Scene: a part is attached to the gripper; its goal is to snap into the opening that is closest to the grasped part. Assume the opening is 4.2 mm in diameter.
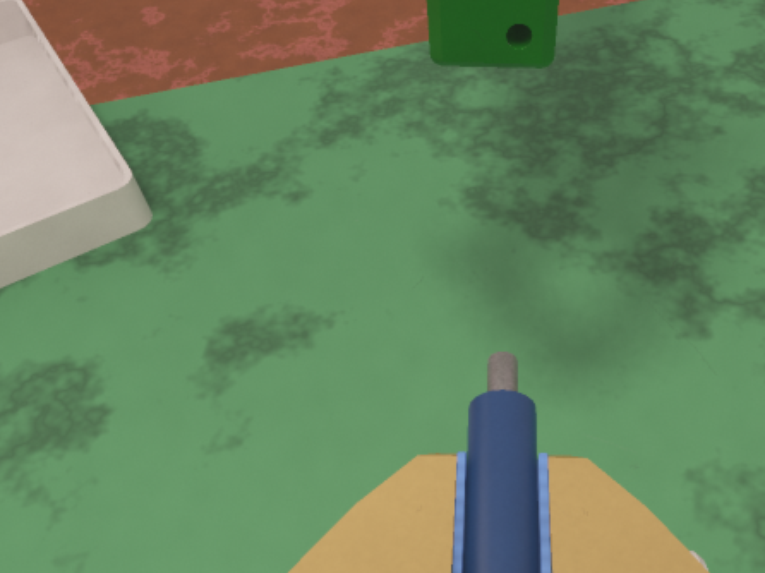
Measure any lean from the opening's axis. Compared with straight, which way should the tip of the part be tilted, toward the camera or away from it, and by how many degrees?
Toward the camera, 2.3°
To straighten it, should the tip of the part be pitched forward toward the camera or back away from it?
The tip should be pitched forward toward the camera.
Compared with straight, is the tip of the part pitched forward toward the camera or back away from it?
The tip is pitched back away from the camera.
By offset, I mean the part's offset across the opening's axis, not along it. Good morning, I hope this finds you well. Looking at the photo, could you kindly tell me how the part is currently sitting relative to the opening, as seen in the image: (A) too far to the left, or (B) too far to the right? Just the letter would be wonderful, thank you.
A
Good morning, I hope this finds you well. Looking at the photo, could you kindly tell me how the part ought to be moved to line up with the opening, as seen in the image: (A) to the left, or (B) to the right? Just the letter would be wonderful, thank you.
B
